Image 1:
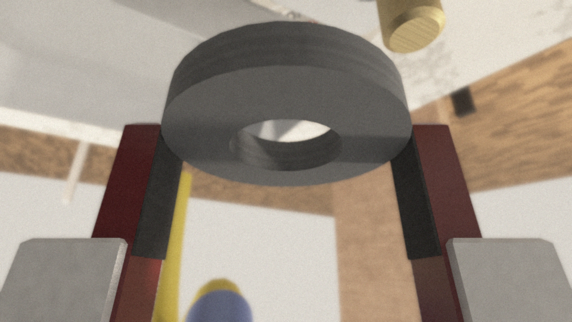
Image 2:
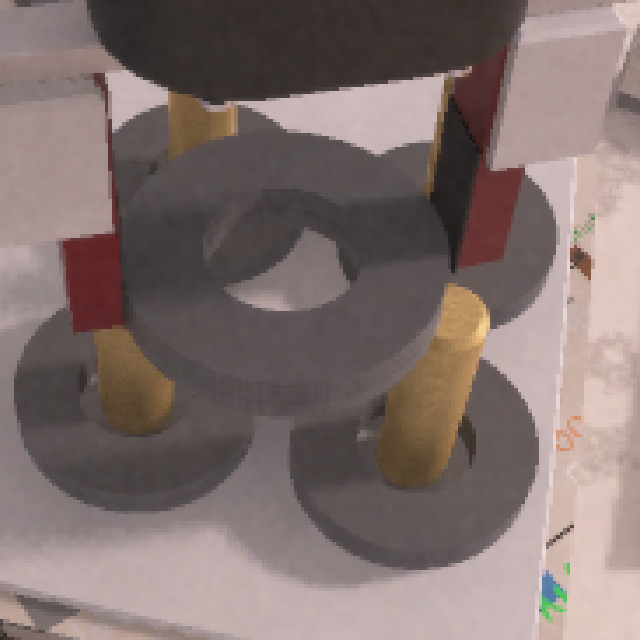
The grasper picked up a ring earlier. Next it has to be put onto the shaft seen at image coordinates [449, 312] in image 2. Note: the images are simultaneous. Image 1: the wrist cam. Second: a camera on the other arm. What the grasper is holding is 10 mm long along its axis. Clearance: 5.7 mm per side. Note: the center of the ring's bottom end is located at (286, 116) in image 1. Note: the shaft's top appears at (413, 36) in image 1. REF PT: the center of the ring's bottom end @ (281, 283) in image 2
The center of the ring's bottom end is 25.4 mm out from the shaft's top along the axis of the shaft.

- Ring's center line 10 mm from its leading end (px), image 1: (286, 149)
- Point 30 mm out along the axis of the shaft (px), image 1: (434, 127)
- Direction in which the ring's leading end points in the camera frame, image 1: [0.00, -0.91, 0.42]
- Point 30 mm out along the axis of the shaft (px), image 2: (472, 220)
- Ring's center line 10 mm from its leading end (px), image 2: (283, 248)
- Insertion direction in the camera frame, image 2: [-0.05, 0.73, 0.68]
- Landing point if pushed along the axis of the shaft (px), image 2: (274, 359)
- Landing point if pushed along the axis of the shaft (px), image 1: (287, 43)
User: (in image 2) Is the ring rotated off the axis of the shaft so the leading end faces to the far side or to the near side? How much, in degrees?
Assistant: Near side, 3°
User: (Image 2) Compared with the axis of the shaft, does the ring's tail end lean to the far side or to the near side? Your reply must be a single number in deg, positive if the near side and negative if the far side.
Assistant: -3
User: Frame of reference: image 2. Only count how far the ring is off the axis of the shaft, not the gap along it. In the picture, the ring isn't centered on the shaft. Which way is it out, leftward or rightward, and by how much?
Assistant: Leftward, 32.6 mm
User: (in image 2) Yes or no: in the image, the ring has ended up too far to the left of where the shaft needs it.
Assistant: Yes
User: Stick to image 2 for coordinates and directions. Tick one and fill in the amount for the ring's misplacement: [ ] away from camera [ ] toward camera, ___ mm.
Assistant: Toward camera, 18.3 mm
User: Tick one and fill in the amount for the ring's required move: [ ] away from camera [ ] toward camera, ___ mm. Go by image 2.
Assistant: Away from camera, 18.3 mm
